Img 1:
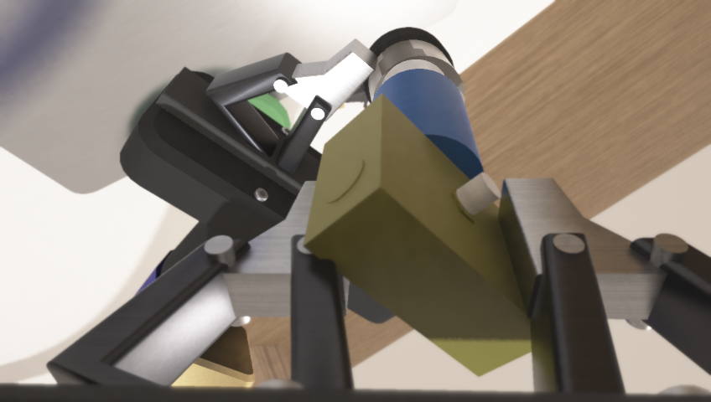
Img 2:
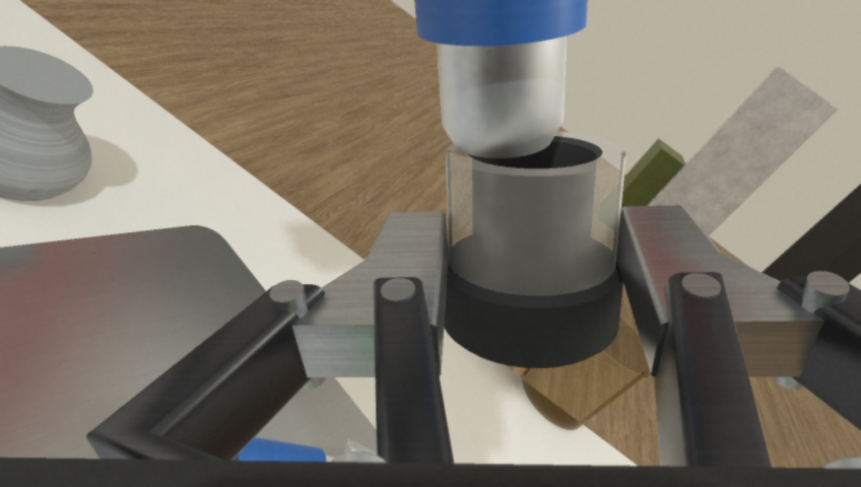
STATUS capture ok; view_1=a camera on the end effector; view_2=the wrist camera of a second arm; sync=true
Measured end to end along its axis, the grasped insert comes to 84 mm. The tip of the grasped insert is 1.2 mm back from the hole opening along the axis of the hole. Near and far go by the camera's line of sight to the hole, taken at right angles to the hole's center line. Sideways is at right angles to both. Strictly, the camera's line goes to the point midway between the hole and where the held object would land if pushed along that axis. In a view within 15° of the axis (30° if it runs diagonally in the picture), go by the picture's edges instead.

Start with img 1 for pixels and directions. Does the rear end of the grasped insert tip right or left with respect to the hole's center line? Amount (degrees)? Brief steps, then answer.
Tip at (413, 86)
50 mm back along its center line: (424, 179)
If it were straight, that would be at (449, 163)
The difference has a component of 29.5 px left
At about 4.71 px/mm, that's 29.5 / 4.71 = 6.3 mm
Its rear end leans asin(6.3 / 50) = 7° that way, so its tip points right
So: 7° left
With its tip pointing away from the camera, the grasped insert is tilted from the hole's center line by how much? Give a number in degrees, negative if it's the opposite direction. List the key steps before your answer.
If it were straight, the grasped insert would be seen about 21° from end-on
It's seen about 23° from end-on
Its rear end leans 23 - 21 = 2° farther from the camera, so its tip points closer to the camera
So: -2
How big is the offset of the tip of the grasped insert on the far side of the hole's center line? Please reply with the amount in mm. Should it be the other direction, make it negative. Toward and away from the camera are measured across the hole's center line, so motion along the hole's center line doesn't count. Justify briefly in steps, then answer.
Img 1: tip at (413, 86), hole at (419, 101)
Img 2: tip at (502, 139), hole at (533, 150)
Let g be the gap along the axis, d the offset away from img 1's camera, and s the offset to the right in img 1
s ≈ 0.4 mm
In img 1 it looks -4.7 mm out along the axis: 0.39 g + 0.92 d = -4.7
In img 2 it looks 1.7 mm out along the axis: 0.97 g - 0.08 d + 0.24 s = 1.7
Solving: g = 1.2 mm, d = -5.6 mm
So: -5.6
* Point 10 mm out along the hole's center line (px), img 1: (424, 114)
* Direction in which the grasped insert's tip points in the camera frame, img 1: [0.05, -0.58, 0.81]
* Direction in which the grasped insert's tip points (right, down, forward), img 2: [0.07, 0.87, 0.49]
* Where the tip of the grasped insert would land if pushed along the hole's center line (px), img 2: (502, 146)
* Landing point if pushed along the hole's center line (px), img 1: (413, 85)
